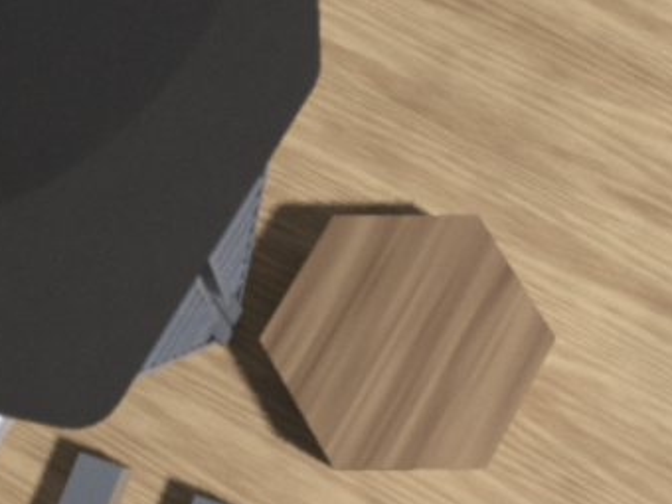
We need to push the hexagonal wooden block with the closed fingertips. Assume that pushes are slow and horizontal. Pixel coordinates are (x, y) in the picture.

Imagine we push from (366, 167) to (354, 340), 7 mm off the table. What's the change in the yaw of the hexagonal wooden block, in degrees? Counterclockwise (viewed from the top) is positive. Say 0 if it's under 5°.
24
